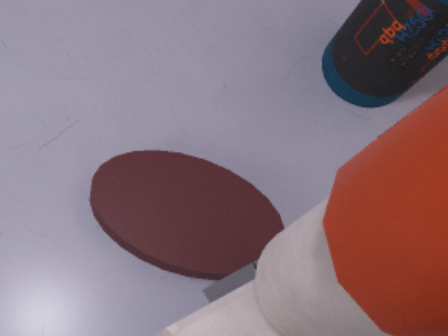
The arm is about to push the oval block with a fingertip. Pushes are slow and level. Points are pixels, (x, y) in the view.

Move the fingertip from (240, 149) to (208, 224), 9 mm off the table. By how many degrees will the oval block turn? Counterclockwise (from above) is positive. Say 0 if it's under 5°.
-32

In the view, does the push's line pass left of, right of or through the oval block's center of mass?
Right of it

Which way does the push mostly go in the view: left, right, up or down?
down
